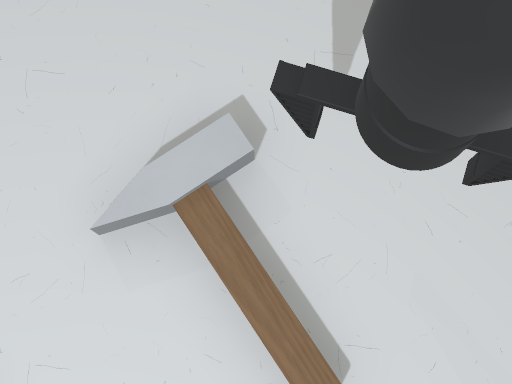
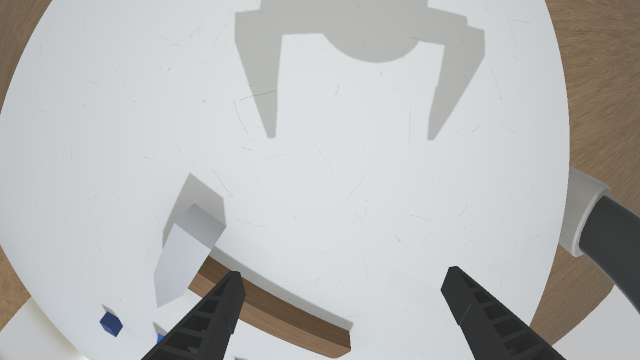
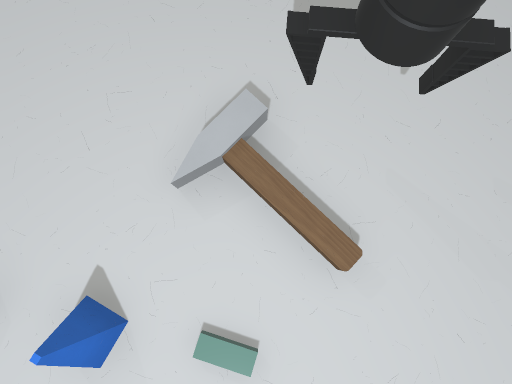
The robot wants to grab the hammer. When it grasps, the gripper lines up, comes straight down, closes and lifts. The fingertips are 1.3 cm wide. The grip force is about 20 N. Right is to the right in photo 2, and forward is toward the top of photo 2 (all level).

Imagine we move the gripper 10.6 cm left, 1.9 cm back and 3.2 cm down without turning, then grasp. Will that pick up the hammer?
No.

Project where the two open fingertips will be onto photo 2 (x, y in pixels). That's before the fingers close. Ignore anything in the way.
(124, 247) and (225, 263)

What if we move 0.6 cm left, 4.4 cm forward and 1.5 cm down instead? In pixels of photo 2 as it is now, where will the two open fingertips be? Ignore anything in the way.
(222, 166) and (439, 167)

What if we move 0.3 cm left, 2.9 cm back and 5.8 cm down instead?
(270, 254) and (395, 253)

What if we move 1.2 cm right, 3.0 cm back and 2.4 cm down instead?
(286, 292) and (432, 285)

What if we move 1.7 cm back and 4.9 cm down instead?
(269, 246) and (405, 245)
